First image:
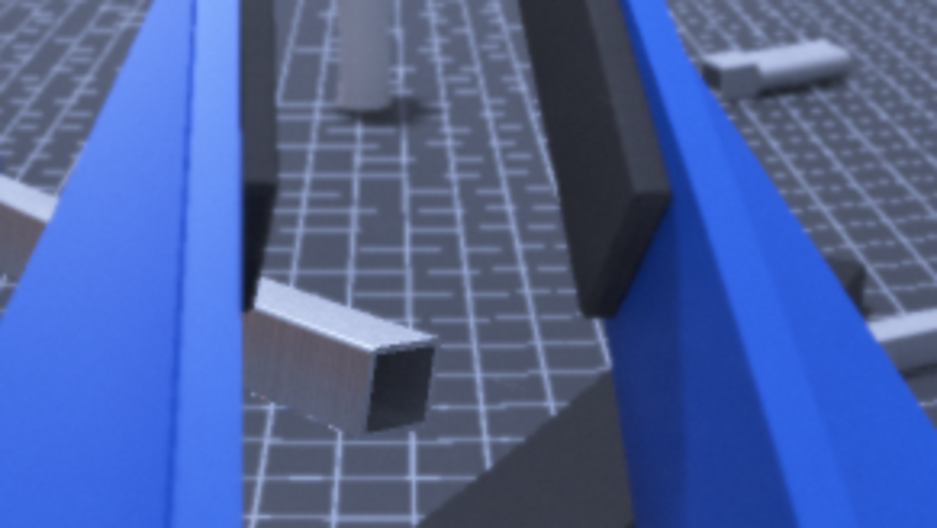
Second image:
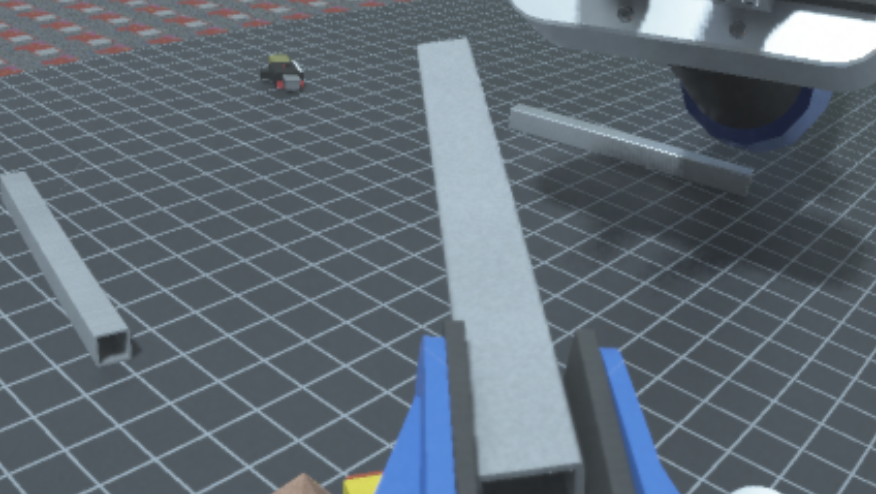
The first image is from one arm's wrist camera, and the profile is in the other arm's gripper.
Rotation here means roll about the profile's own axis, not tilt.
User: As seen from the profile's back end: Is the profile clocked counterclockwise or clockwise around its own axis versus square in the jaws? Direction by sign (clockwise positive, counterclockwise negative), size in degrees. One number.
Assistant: -13
